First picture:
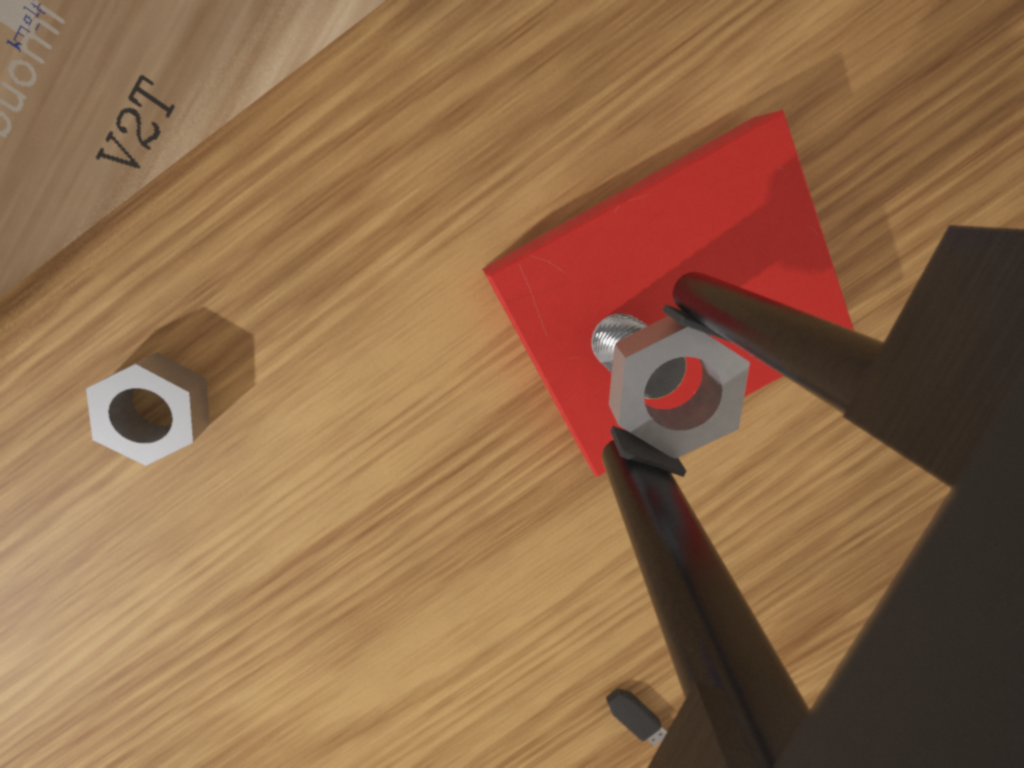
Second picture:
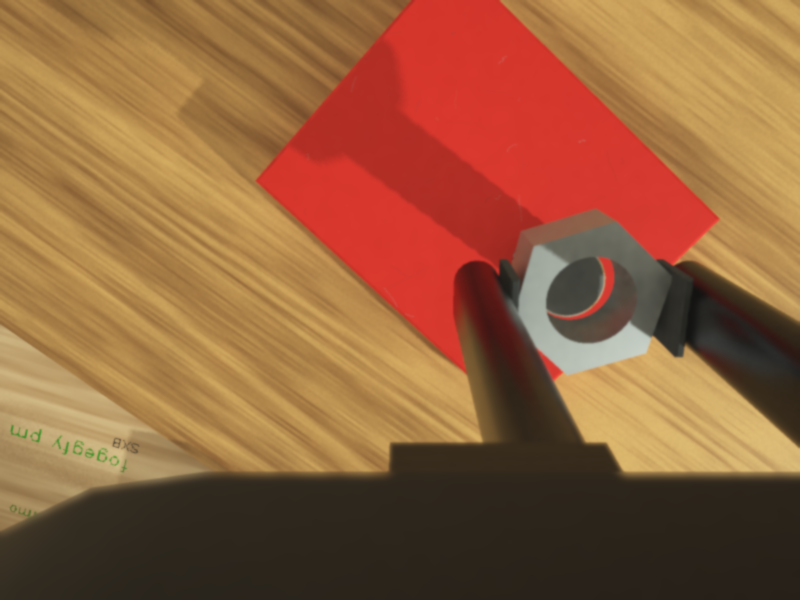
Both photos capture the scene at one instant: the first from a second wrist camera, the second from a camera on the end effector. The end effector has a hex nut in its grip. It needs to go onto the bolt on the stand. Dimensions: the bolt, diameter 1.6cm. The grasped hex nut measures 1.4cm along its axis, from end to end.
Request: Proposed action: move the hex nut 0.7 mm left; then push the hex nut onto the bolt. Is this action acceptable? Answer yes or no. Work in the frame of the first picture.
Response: No. Tilt the hex nut's rear end 8° right, pivoting on its leading end. Then make that move, and push it straight on.
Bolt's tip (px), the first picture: [656, 369]
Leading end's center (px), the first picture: [666, 375]
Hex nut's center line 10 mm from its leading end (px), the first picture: [678, 389]
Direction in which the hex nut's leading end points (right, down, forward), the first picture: [0.00, -0.30, 0.95]
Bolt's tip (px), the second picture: [568, 280]
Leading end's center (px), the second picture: [572, 280]
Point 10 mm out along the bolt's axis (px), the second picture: [578, 288]
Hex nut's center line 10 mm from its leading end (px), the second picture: [586, 295]
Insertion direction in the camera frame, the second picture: [0.04, -0.18, 0.98]
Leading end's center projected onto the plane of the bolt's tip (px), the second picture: [568, 277]
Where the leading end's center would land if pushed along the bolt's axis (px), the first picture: [659, 370]

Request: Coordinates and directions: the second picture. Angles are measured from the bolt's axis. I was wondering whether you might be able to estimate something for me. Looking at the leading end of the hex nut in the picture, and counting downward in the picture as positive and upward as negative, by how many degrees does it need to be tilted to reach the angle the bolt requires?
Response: +7°

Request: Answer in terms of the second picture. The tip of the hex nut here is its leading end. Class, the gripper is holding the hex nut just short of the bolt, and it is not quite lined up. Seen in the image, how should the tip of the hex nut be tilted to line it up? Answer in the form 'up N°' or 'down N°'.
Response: down 7°
